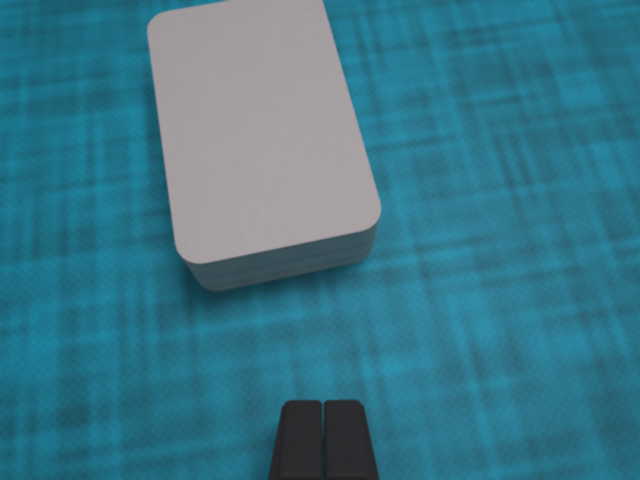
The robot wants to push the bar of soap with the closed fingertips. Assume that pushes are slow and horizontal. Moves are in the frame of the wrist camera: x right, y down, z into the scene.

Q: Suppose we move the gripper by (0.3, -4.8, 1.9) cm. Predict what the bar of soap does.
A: It slides, and turns counterclockwise by about 5° (seen from above).

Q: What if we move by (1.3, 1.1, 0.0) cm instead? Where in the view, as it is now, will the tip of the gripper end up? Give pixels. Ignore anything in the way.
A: (381, 476)

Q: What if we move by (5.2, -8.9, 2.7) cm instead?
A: (512, 65)

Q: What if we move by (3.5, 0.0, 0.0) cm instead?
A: (477, 426)
